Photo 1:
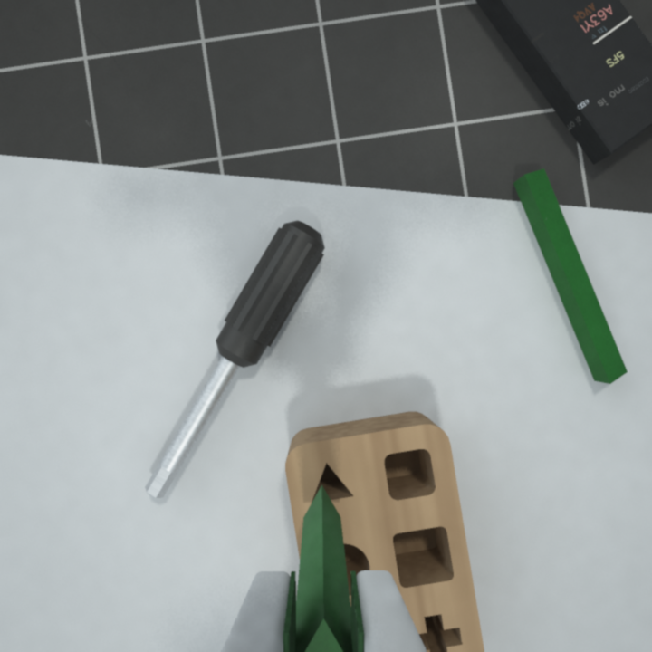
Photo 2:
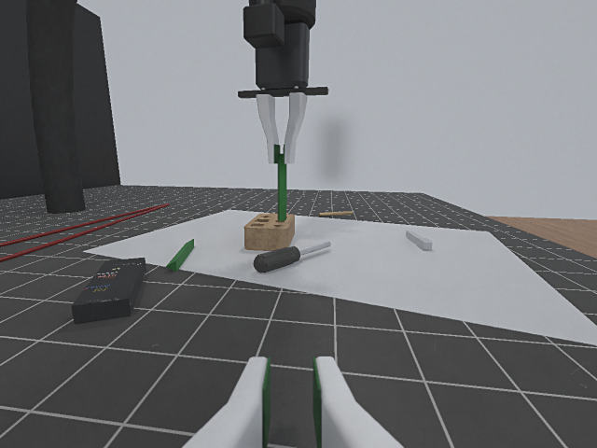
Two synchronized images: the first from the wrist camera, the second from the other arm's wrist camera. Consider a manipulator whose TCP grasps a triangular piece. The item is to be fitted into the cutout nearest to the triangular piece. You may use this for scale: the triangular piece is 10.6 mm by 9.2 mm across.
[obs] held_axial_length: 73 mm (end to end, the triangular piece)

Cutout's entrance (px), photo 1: [330, 487]
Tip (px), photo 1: [322, 506]
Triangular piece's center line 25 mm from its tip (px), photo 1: [322, 539]
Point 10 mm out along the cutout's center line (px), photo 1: [331, 497]
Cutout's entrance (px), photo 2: [278, 225]
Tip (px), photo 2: [281, 220]
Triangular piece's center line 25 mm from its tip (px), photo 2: [281, 198]
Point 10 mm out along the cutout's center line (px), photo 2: [278, 217]
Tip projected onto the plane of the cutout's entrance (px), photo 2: [281, 225]
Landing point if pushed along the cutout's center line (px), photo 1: [322, 500]

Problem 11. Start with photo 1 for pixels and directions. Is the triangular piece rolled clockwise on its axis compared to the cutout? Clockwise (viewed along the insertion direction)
Yes

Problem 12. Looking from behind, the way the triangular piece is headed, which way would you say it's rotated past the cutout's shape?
Clockwise.

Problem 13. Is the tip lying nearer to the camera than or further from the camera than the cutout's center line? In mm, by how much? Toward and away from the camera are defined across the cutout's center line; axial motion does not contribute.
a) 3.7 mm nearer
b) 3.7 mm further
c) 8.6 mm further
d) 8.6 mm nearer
b

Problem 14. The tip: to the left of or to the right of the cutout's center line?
Left

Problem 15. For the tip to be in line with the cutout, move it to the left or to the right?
Right

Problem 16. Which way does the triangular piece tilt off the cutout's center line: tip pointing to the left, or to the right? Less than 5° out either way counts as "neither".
neither
